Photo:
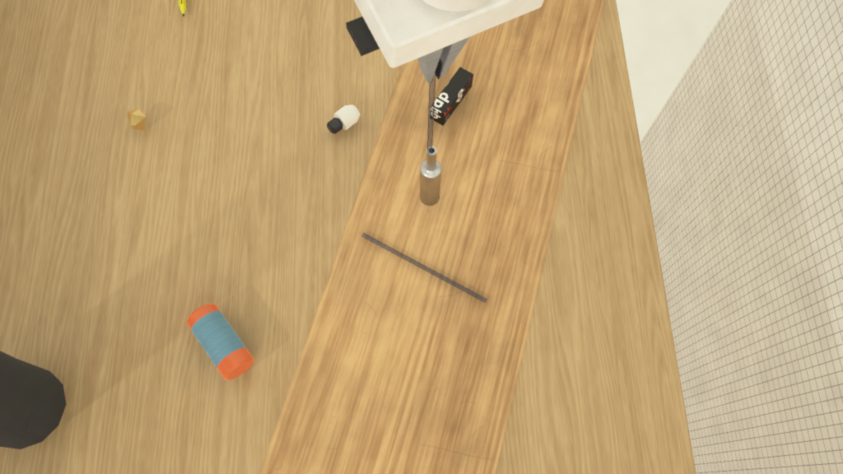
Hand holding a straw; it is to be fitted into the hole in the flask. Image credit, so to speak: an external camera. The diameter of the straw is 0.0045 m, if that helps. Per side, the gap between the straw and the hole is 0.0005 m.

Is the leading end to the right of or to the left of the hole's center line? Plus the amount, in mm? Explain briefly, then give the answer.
Leading end at (429, 151), hole at (431, 150)
Gap along the axis ≈ 4.3 mm
Pushed straight in, it lands at (429, 153)
Its miss has a component of 2.1 px to the left
Scale that way ≈ 1.11 px/mm
Offset = 2.1 / 1.11 = 1.9 mm
=> Left, 1.9 mm
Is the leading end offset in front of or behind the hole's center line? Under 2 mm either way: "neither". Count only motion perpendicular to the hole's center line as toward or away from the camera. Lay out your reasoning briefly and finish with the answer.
Leading end at (429, 151), hole at (431, 150)
Gap along the axis ≈ 4.3 mm
Pushed straight in, it lands at (429, 153)
Its miss has a component of 3.3 px toward the viewer
Scale that way ≈ 0.99 px/mm
Offset = 3.3 / 0.99 = 3.3 mm
=> In front
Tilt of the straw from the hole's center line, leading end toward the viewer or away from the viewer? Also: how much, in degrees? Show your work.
Leading end at (429, 151)
50 mm back along its center line: (430, 125)
If it were straight, that would be at (430, 122)
The difference has a component of 3.2 px toward the viewer
At about 1.06 px/mm, that's 3.2 / 1.06 = 3.0 mm
Its tail end leans asin(3.0 / 50) = 3° that way, so its leading end points away from the viewer
=> Away, 3°
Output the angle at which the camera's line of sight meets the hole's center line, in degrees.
28°
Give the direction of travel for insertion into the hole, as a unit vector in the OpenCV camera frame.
[-0.01, 0.36, 0.93]
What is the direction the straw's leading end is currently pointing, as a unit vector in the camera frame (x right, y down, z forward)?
[-0.01, 0.30, 0.95]
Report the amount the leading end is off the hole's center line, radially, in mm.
3.8 mm
